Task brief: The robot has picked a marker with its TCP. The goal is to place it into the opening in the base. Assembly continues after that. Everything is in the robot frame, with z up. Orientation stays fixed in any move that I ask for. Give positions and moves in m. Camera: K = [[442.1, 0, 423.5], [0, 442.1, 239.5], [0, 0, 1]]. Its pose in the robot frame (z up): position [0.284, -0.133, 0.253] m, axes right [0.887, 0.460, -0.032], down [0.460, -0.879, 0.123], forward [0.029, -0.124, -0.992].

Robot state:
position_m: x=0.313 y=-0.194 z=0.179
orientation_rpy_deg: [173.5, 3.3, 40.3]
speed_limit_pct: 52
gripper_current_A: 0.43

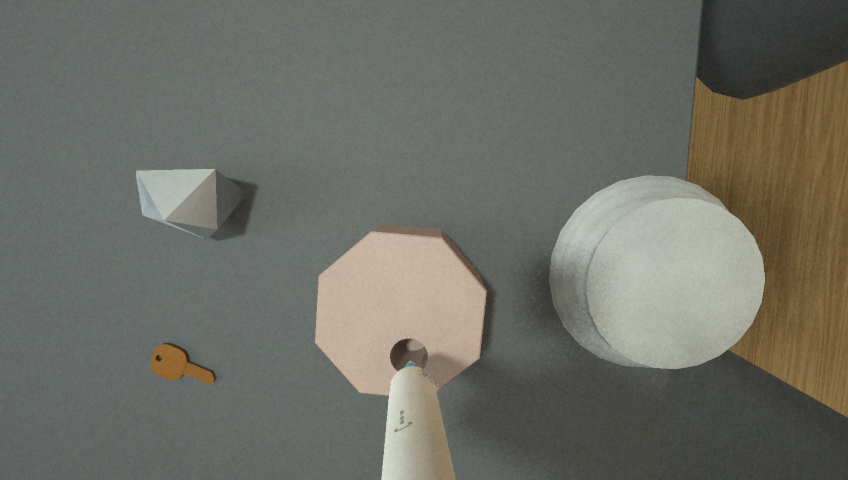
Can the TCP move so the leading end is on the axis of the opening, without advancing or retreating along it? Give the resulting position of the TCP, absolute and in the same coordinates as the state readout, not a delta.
x=0.312 y=-0.195 z=0.179
